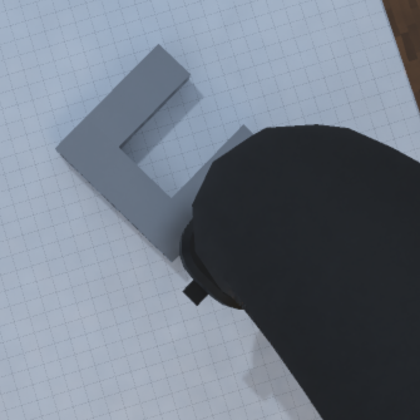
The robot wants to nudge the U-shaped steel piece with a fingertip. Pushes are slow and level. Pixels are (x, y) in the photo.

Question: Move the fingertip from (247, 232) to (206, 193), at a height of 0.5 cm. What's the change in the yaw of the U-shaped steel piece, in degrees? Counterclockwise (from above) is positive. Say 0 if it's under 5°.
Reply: 0
